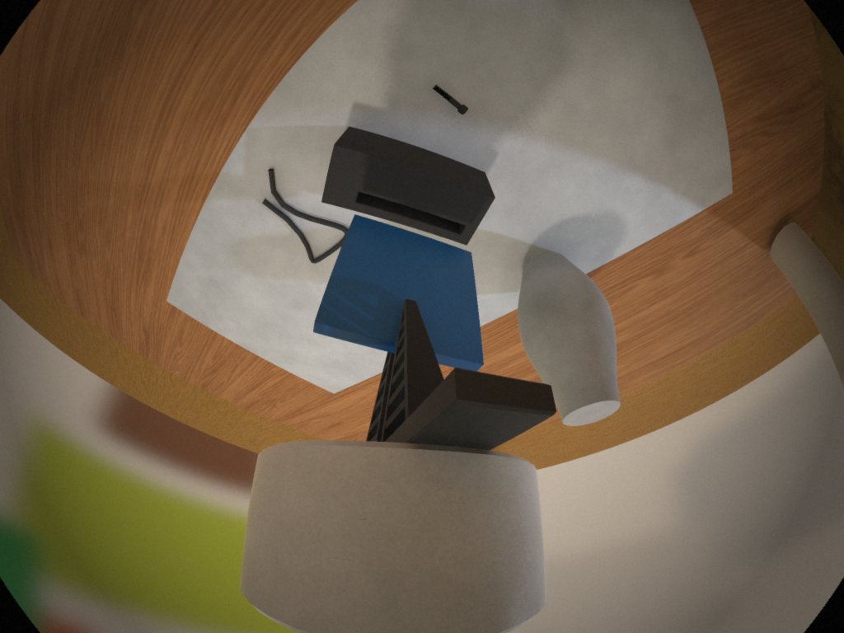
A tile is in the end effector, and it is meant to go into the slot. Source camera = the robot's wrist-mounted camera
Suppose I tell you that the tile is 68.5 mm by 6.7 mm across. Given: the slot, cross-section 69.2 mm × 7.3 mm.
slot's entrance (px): x=411, y=213
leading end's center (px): x=413, y=237
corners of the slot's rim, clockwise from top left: x=358, y=192, x=465, y=226, x=460, y=234, x=355, y=202
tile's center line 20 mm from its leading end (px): x=410, y=259
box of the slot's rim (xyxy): [355, 192, 465, 234]
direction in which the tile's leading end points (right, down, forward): [0.04, -0.76, 0.65]
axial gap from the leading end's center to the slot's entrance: 23.6 mm
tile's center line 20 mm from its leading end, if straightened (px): x=411, y=260
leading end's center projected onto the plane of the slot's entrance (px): x=414, y=215

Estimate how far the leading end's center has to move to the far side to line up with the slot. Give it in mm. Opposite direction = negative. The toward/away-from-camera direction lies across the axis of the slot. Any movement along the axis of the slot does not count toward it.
-1.4

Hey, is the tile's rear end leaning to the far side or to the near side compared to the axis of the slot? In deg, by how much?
1° to the near side

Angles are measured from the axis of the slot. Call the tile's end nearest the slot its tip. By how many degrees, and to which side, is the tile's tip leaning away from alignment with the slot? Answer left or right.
2 degrees, right

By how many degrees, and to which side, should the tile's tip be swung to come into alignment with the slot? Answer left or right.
2 degrees, left
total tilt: 2°
